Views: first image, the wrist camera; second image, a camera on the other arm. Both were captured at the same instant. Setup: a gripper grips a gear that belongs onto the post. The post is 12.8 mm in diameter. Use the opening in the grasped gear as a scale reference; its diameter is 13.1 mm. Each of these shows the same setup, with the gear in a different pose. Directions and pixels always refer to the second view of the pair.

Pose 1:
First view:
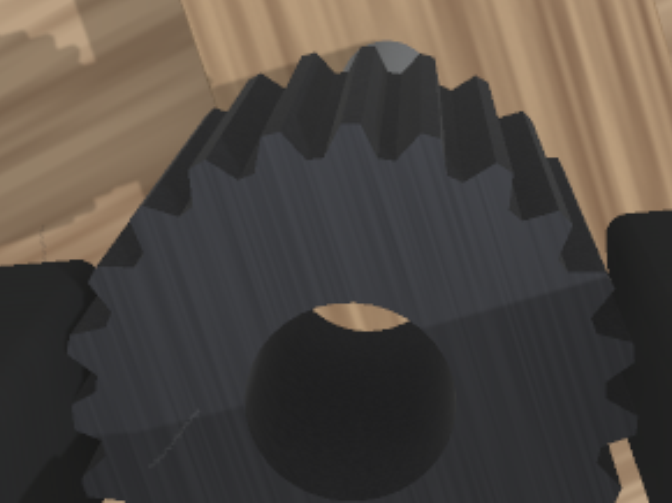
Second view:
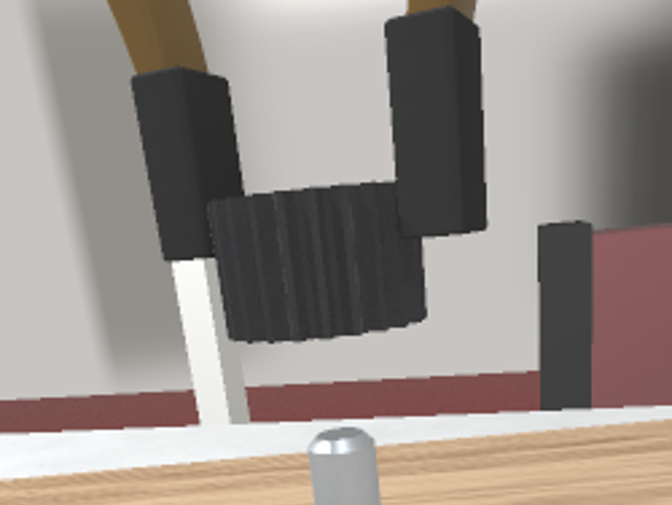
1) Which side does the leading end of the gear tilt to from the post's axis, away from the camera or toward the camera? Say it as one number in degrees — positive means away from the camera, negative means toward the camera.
0
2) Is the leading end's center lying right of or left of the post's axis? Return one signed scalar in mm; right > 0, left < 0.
0
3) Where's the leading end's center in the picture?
[327, 326]
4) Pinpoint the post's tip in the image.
[339, 433]

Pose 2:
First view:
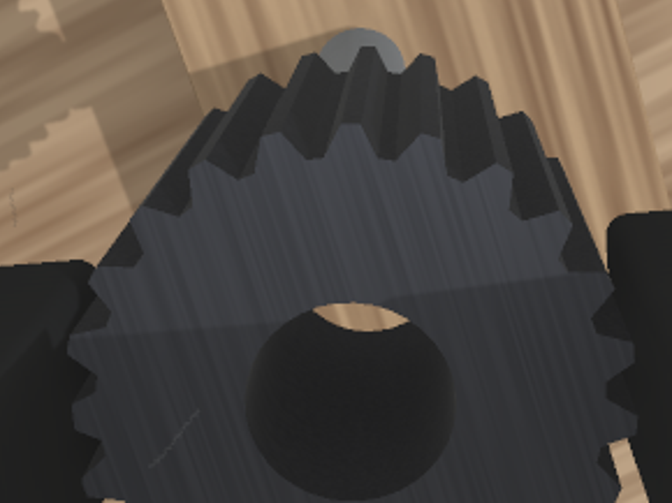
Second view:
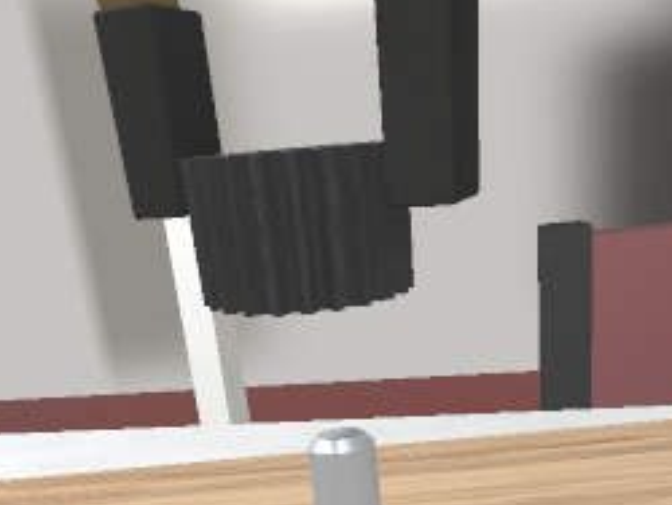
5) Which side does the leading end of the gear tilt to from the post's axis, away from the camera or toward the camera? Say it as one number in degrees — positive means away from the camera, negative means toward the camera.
6
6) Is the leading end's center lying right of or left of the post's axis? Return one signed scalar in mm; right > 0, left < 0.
-2
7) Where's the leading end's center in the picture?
[309, 292]
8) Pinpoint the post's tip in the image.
[339, 433]

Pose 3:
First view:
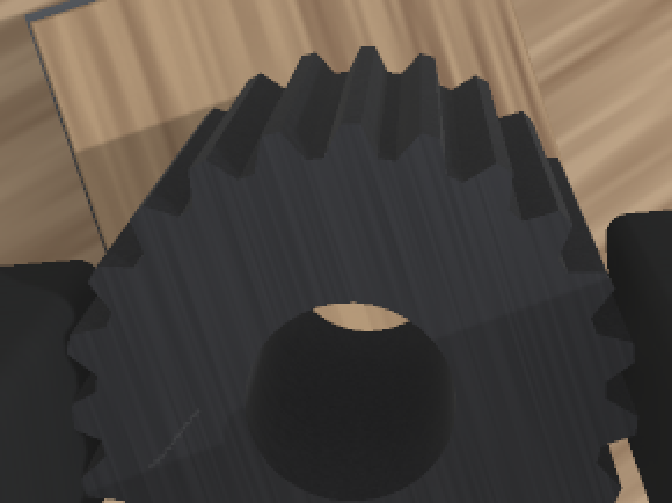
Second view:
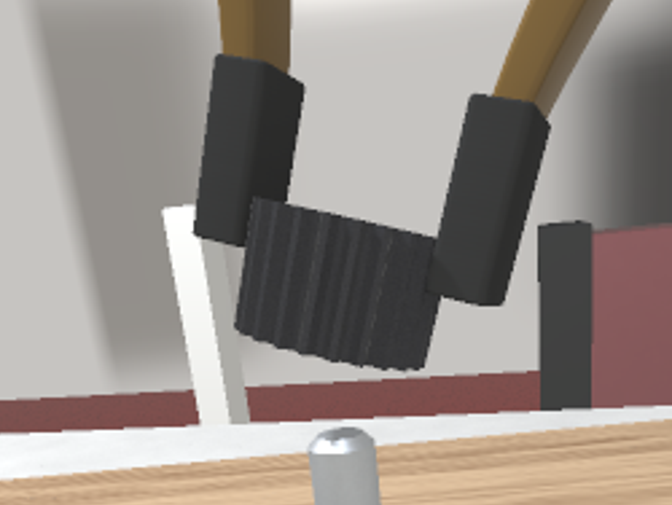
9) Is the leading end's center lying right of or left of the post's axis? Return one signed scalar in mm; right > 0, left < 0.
0
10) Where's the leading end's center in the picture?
[330, 345]
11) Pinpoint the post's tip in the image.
[339, 433]

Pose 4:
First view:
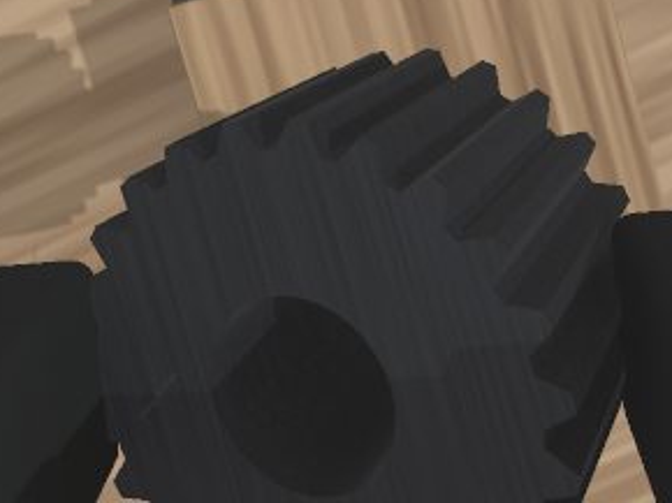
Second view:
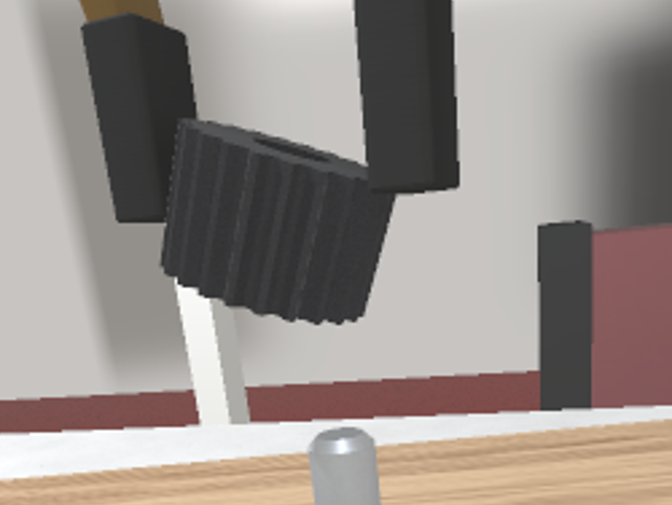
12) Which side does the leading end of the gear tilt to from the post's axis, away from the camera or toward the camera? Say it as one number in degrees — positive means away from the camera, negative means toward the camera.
11
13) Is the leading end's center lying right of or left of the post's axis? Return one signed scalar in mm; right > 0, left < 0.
-10
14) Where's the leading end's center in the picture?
[265, 286]
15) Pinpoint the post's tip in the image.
[339, 433]
